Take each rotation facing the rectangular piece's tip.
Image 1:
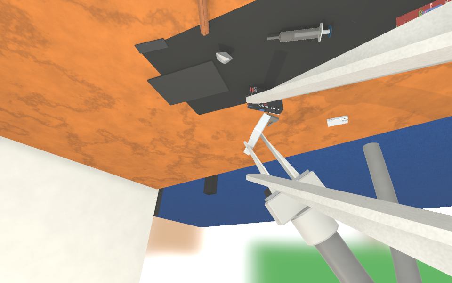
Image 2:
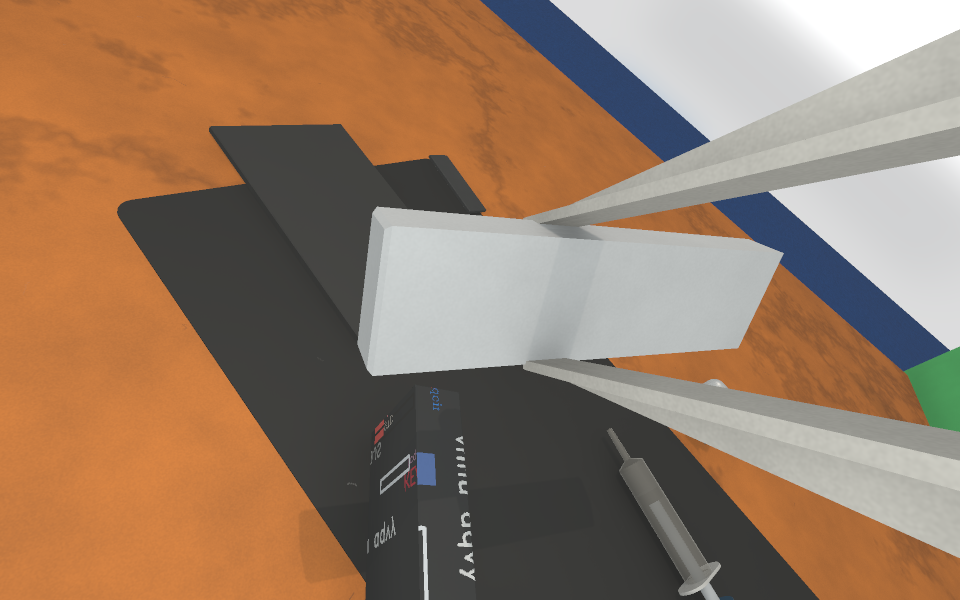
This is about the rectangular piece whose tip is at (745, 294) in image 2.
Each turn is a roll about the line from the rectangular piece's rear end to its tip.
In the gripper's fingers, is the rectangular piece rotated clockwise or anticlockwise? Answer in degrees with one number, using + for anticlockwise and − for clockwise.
26
